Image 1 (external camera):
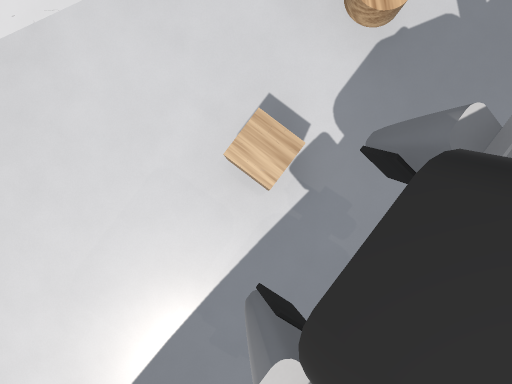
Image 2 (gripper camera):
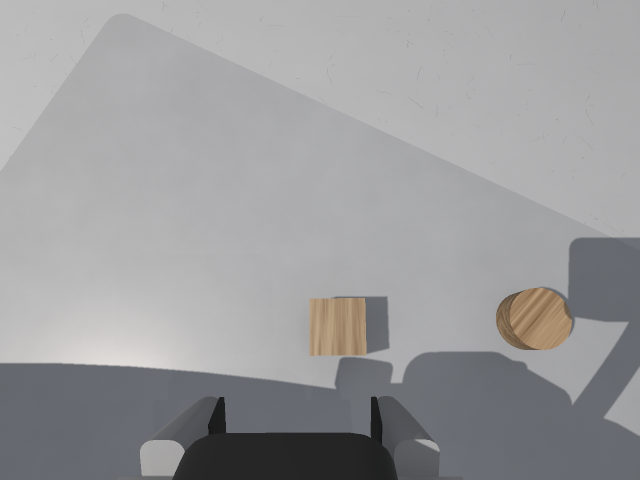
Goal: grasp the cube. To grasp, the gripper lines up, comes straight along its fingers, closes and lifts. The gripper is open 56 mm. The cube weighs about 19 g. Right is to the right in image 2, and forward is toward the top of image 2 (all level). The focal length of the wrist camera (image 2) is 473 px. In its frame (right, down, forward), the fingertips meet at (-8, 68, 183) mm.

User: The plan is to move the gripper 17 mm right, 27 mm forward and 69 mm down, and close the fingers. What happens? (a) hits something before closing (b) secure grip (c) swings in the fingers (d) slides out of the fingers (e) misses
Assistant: e
